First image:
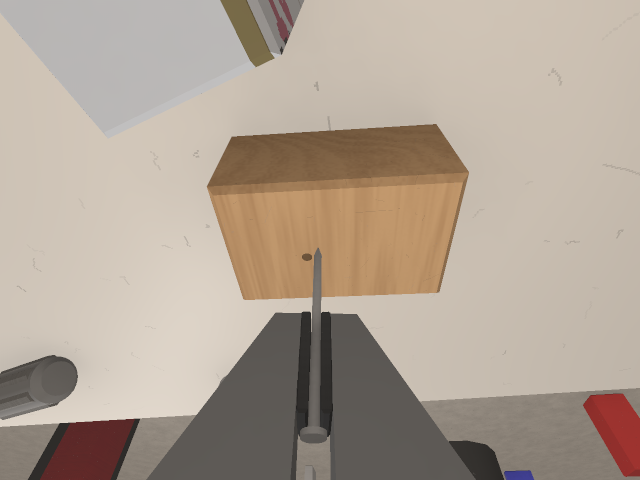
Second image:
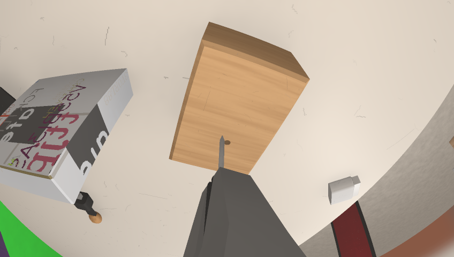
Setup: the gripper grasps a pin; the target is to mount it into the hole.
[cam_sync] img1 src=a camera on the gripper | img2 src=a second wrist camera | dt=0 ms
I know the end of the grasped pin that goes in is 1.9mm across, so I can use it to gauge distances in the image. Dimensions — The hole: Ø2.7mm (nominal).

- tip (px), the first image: [318, 247]
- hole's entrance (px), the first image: [307, 257]
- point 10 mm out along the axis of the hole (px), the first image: [305, 285]
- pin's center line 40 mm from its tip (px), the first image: [314, 408]
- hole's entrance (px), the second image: [227, 142]
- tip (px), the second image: [222, 135]
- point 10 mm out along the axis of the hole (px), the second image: [227, 160]
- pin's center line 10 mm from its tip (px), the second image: [221, 153]
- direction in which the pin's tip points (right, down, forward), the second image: [0.01, -0.65, 0.76]
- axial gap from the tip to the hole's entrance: 0 mm
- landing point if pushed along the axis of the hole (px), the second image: [222, 135]
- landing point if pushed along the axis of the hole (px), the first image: [318, 247]
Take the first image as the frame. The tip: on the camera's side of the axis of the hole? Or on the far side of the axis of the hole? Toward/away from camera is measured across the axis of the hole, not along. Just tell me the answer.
camera's side
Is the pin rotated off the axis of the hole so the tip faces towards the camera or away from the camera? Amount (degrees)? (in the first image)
0°
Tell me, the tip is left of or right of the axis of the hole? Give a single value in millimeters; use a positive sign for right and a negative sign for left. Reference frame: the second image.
-2
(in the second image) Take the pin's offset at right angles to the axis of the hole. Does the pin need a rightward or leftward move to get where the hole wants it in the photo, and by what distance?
Rightward, 2 mm
